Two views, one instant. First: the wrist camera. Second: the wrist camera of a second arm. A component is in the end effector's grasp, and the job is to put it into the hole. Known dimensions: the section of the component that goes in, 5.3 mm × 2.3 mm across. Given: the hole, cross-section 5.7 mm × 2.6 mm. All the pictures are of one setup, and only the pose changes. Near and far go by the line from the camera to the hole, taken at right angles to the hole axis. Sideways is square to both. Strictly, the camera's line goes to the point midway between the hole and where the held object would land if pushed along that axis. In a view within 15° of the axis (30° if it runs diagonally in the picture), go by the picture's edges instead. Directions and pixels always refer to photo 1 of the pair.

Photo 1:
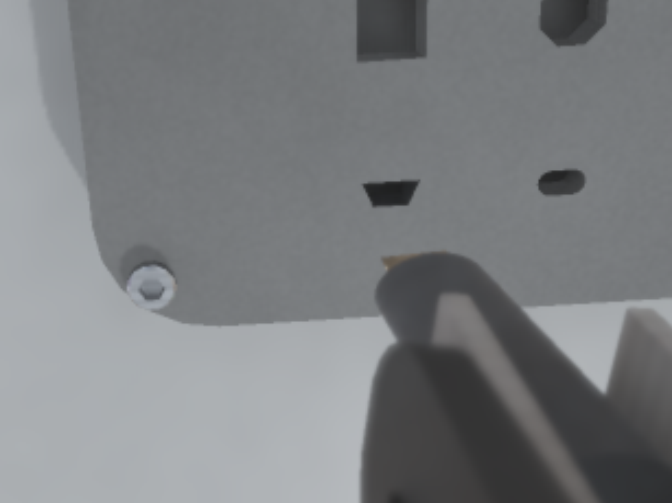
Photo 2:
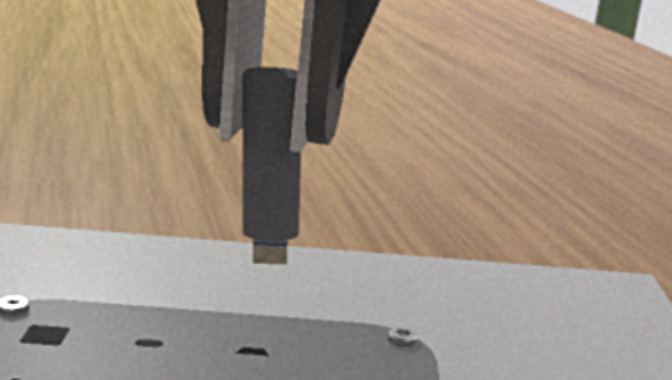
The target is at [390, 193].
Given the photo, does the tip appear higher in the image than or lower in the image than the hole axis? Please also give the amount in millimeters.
0 mm
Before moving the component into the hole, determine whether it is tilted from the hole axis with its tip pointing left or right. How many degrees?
1° left
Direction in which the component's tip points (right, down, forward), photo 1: [-0.02, -0.25, 0.97]
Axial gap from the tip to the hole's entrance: 16 mm

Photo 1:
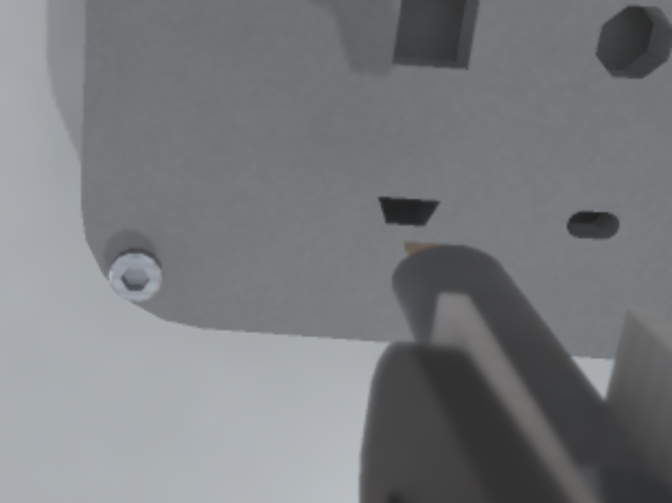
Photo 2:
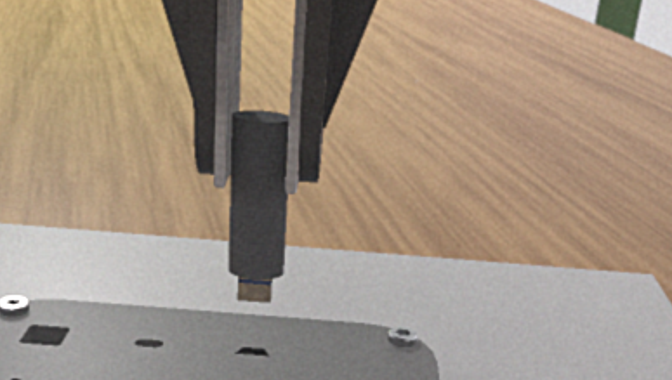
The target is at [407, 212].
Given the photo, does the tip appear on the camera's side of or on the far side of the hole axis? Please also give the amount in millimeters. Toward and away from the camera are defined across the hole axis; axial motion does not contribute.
0 mm
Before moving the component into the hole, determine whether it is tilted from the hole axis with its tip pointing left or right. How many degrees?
0°
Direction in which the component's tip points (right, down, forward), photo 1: [0.05, -0.30, 0.95]
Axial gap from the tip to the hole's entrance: 9 mm

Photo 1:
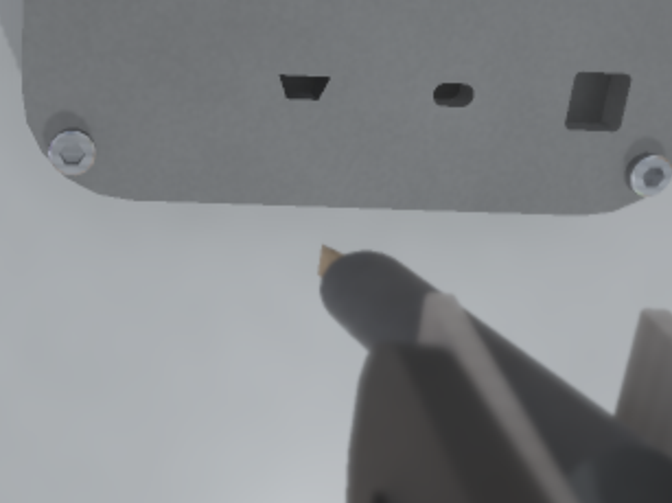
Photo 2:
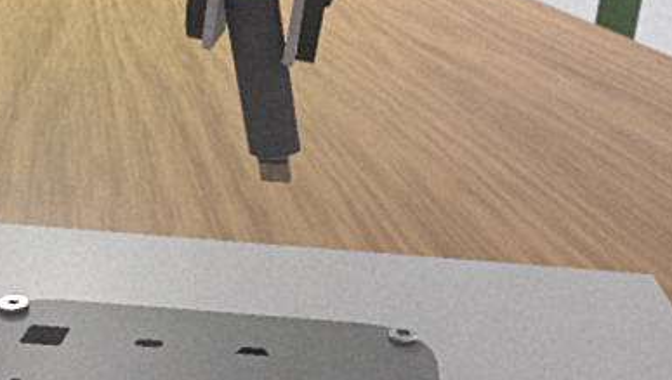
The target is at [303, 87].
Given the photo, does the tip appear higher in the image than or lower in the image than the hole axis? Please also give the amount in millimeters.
9 mm lower
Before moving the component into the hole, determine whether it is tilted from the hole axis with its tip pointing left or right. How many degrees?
11° left
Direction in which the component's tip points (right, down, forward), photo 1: [-0.28, -0.25, 0.93]
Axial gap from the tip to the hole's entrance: 26 mm

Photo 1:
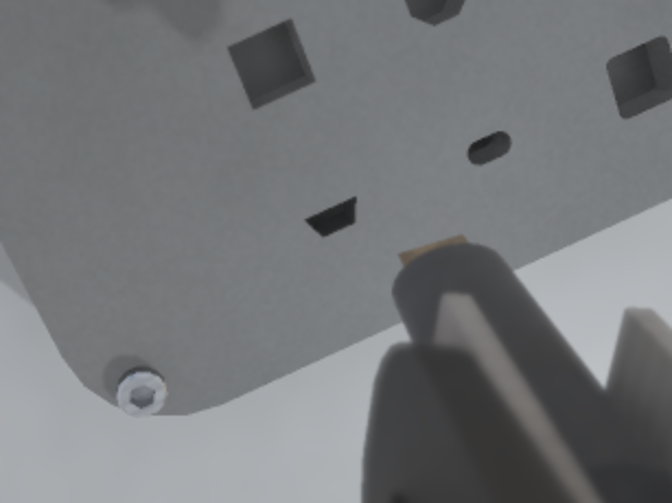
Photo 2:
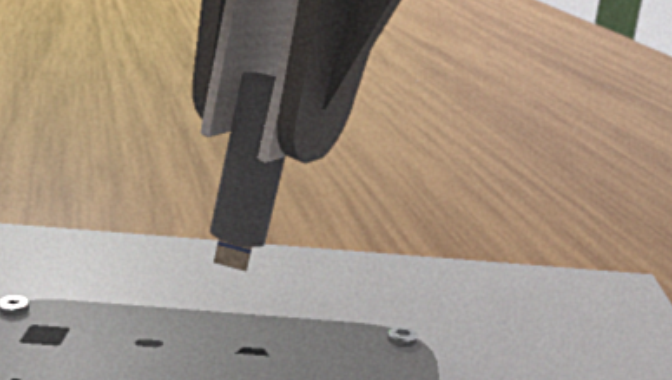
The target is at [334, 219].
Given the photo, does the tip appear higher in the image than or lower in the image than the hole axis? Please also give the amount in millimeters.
2 mm higher
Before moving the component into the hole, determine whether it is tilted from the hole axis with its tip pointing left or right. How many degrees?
9° right
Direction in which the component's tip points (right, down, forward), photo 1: [0.05, -0.30, 0.95]
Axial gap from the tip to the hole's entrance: 15 mm

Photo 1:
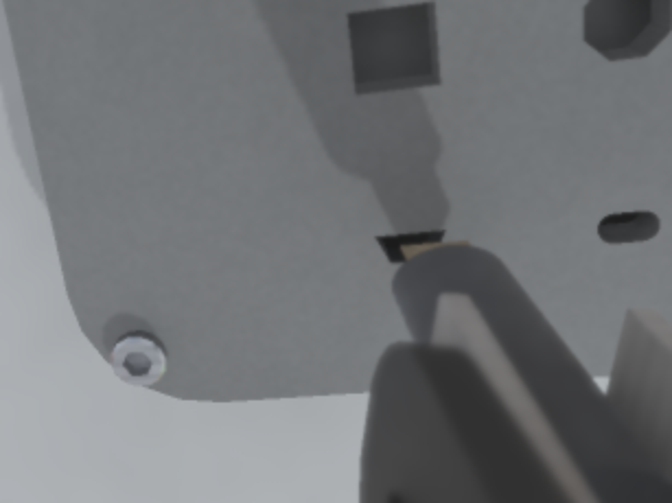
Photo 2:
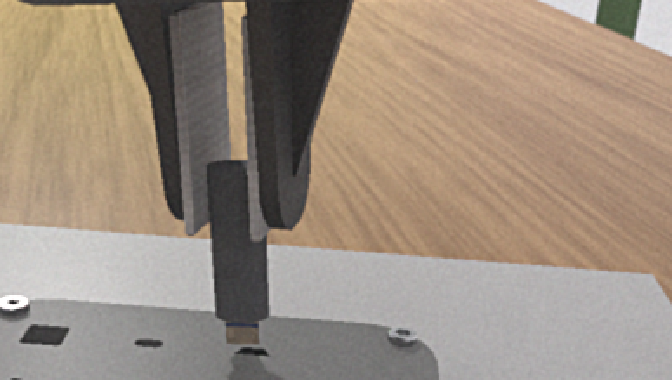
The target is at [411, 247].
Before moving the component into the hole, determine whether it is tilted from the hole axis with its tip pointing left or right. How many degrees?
4° left
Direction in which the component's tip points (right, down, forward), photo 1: [0.05, -0.30, 0.95]
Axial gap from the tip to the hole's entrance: 2 mm

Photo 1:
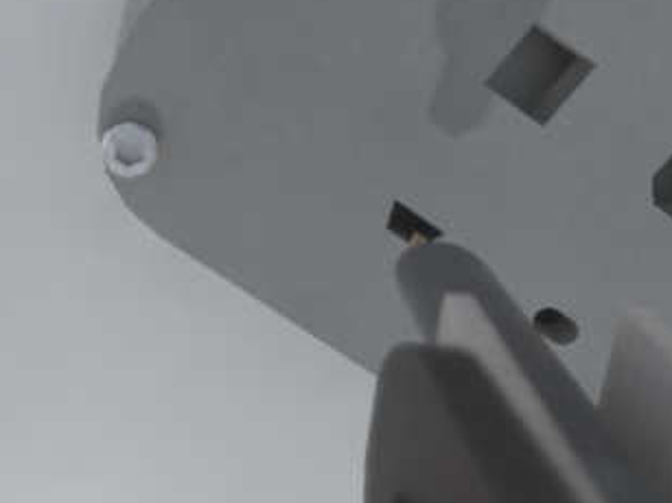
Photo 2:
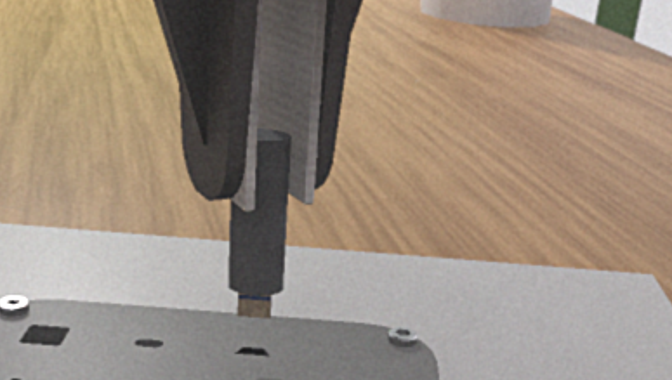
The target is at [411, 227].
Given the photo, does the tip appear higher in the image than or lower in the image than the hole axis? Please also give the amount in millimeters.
0 mm
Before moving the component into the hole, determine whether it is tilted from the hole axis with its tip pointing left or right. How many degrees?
0°
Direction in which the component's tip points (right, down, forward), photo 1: [0.04, -0.29, 0.96]
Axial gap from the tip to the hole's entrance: 7 mm
